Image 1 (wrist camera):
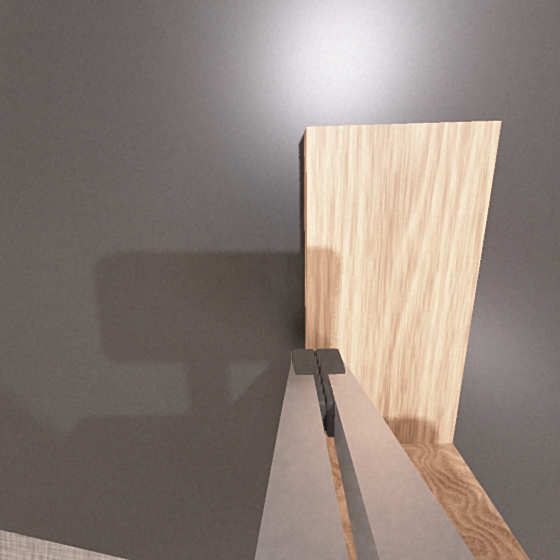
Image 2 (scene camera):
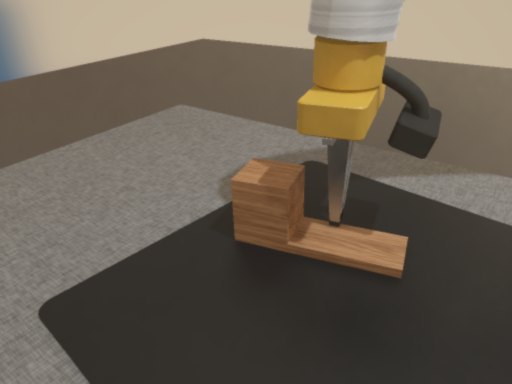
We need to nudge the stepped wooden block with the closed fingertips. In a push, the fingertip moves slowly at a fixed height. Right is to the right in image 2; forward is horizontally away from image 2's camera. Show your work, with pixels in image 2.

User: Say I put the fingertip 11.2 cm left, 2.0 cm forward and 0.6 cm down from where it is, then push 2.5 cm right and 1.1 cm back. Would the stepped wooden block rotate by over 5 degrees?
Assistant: Center of mass: [284, 211]
Path: [230, 219] to [253, 224]
Looking along the push, its line passes 0.1 cm right of the center of mass.
That leaves almost no lever to turn it.
Answer: No.
